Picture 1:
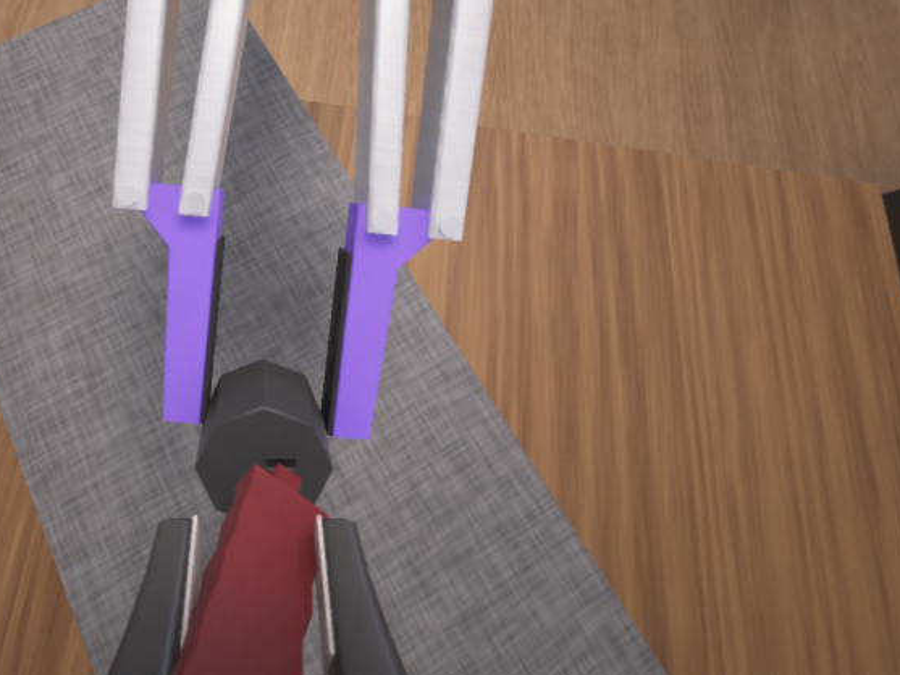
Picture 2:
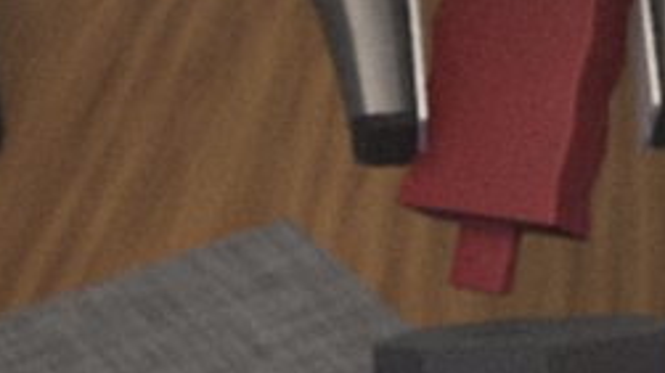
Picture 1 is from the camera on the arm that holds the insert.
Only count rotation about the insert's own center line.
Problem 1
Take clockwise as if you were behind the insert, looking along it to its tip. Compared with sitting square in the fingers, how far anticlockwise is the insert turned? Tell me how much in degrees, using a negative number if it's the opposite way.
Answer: -31
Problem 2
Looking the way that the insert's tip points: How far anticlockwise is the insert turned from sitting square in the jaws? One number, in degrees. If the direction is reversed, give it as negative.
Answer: -31
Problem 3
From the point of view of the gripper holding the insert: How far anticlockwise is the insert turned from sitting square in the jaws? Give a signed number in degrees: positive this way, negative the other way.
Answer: -31
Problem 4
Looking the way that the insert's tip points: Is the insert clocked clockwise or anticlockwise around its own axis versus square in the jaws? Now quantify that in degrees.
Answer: 31° clockwise
